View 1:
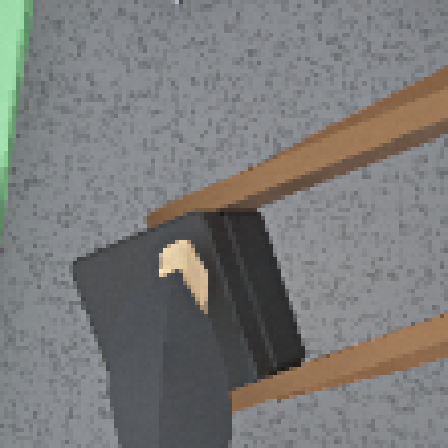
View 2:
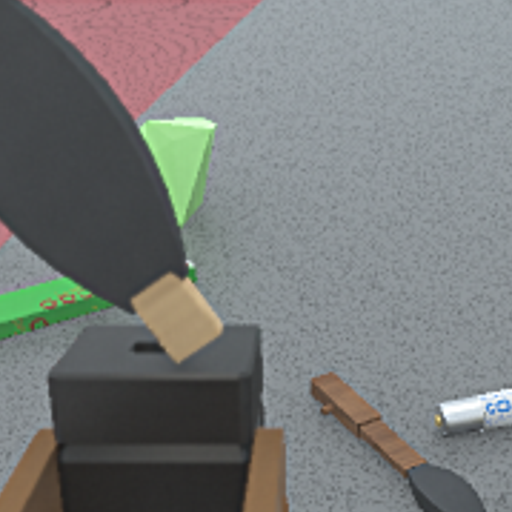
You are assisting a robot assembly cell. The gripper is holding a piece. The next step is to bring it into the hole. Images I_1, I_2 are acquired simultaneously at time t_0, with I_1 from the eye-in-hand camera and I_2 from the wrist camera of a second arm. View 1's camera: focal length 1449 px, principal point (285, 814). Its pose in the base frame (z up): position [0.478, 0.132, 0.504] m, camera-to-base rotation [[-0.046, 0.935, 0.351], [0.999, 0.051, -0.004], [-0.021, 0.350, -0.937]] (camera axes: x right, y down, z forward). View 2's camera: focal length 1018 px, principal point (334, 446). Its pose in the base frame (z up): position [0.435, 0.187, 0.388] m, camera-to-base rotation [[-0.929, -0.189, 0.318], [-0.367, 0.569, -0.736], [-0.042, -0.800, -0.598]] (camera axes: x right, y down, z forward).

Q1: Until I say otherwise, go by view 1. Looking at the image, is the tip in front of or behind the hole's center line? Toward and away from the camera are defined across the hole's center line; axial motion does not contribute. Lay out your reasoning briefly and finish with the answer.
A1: View 1: tip at (185, 263), hole at (162, 321)
View 2: tip at (200, 344), hole at (161, 346)
Let g be the gap along the axis, d the offset away from view 1's camera, and s the offset downward in view 1
s ≈ -5.4 mm
In view 1 it looks -3.8 mm out along the axis: 0.35 g + 0.94 d + 0.04 s = -3.8
In view 2 it looks 0.1 mm out along the axis: 0.96 g + 0.27 d + 0.1 s = 0.1
Solving: g = 1.9 mm, d = -4.5 mm
Answer: in front
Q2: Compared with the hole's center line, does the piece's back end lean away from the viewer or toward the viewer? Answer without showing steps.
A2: toward
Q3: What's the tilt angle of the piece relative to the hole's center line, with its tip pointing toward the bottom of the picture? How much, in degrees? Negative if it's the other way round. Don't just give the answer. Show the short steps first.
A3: Tip at (185, 263)
20 mm back along its center line: (172, 383)
If it were straight, that would be at (116, 271)
The difference has a component of 120.6 px toward the bottom of the picture
At about 11.09 px/mm, that's 120.6 / 11.09 = 10.9 mm
Its back end leans asin(10.9 / 20) = 33° that way, so its tip points toward the top of the picture
Answer: -33
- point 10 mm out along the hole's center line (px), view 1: (129, 328)
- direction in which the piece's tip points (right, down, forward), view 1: [0.02, -0.81, 0.59]
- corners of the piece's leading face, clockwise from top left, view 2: (179, 354), (224, 323), (221, 333), (175, 365)
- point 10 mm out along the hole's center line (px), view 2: (154, 243)
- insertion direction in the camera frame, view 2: [0.00, 0.92, 0.39]
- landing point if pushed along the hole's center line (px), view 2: (201, 364)
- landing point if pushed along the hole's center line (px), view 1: (191, 262)
